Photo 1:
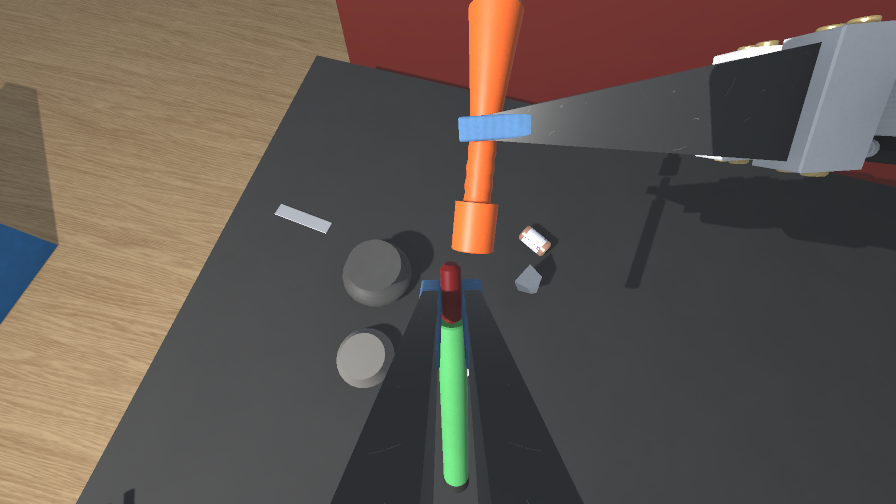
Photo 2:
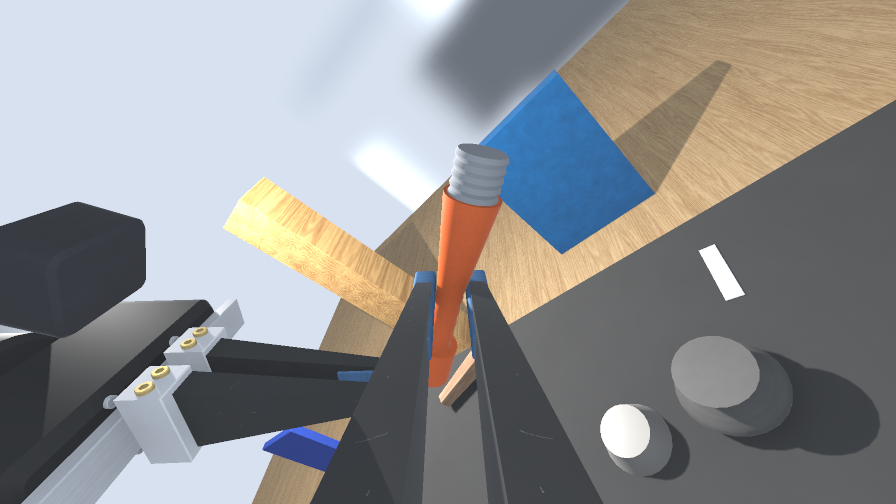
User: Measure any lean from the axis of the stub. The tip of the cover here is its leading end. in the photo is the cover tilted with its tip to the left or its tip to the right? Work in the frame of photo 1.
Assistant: left

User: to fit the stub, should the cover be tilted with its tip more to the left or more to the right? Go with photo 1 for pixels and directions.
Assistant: right

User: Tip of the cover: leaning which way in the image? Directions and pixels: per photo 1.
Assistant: Left

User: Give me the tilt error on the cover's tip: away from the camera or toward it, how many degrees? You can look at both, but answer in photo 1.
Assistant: Toward the camera, 9°

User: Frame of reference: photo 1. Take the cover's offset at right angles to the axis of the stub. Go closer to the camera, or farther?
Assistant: Closer.

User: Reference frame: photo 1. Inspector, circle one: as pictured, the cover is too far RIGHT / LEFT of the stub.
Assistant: Right
